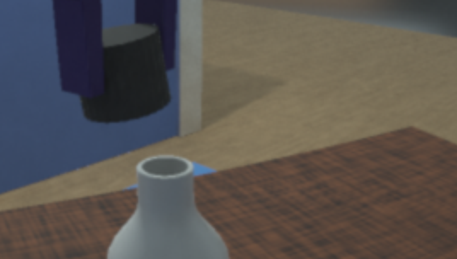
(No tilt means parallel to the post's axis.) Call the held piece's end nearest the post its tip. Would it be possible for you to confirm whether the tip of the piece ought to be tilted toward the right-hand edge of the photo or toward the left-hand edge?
It ought to be tilted toward the left-hand edge.
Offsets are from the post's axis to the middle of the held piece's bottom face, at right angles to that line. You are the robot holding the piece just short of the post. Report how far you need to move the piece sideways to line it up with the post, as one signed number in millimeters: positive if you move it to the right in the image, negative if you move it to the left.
+10.2 mm
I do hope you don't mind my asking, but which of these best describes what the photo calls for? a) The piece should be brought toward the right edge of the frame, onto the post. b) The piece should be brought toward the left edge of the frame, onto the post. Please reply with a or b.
a
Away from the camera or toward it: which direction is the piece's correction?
Away from the camera.
